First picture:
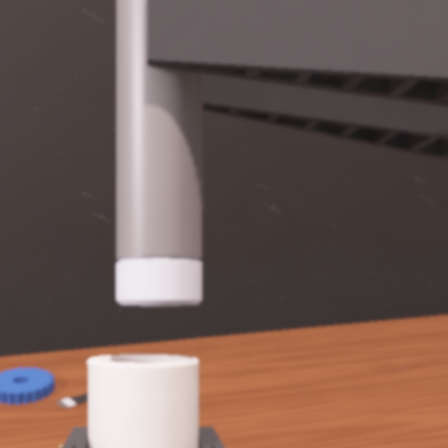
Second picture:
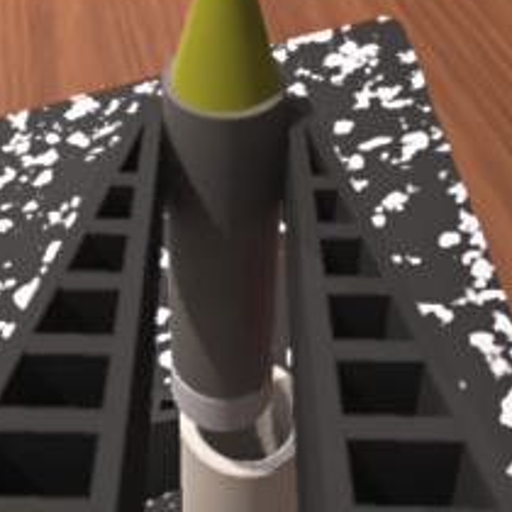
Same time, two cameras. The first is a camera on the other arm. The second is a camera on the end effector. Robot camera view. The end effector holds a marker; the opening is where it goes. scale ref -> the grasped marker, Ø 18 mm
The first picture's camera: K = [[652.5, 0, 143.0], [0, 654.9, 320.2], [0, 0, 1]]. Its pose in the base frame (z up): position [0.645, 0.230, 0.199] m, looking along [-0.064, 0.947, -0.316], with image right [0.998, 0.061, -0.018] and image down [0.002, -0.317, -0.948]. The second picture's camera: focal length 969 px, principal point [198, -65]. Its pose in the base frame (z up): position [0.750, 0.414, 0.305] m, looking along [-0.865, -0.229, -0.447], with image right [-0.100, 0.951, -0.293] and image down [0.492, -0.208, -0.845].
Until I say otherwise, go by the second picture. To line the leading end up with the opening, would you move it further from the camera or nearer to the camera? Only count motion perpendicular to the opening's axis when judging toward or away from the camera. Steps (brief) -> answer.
The second picture: leading end at [222, 387], opening at [244, 412]
The first picture: leading end at [159, 304], opening at [143, 359]
Let g be the gap along the axis, d the offset away from the second picture's camera, and s the offset to the right in the second picture
s ≈ -4.2 mm
In the second picture it looks 3.8 mm out along the axis: 0.56 g + 0.83 d + 0.02 s = 3.8
In the first picture it looks 11.5 mm out along the axis: 1.0 g + 0.09 s = 11.5
Solving: g = 11.9 mm, d = -3.3 mm
Answer: further
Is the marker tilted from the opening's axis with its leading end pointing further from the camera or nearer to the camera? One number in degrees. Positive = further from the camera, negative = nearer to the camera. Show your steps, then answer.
If it were straight, the marker would be seen about 35° from end-on
It's seen about 35° from end-on
Its rear end leans 35 - 35 = 0°
Answer: 0
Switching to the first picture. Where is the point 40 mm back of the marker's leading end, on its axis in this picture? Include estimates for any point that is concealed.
[159, 113]
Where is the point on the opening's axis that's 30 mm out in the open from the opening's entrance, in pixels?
[143, 221]
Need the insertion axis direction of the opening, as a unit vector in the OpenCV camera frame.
[0.00, 1.00, 0.03]
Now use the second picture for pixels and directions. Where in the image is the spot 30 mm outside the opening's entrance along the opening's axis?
[247, 303]
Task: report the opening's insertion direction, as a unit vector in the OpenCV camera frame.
[0.01, 0.87, 0.49]
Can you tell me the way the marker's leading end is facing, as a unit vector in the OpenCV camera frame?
[0.01, 0.87, 0.49]
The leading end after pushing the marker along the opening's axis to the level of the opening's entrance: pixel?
[221, 428]
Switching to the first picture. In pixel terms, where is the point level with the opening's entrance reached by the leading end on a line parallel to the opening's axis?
[159, 361]
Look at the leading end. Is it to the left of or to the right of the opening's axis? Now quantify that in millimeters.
right, 3.4 mm
